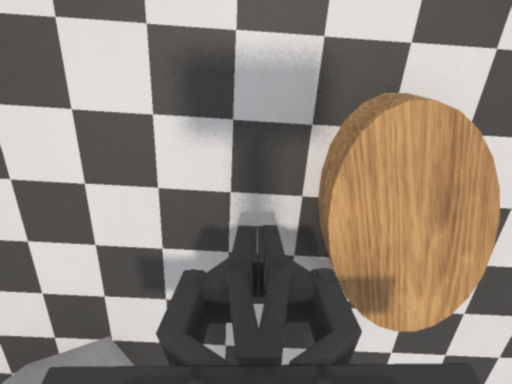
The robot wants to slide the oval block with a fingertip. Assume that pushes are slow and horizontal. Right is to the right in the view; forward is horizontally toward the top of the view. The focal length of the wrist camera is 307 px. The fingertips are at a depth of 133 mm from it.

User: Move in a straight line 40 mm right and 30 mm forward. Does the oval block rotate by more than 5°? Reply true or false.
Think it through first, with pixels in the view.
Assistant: The push goes from (257, 244) to (360, 179).
In the view, it goes mostly right.
The center of mass is at (401, 222). Projected to the push's height, it's at (406, 228).
The push's line passes above the center of mass.
Pushing right, above the center of mass, turns it clockwise.
Answer: true

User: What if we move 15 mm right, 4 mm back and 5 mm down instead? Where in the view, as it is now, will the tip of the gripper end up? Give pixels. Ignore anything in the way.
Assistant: (290, 244)

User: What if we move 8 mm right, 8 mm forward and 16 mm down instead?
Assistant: (274, 211)

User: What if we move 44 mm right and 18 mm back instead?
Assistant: (355, 277)
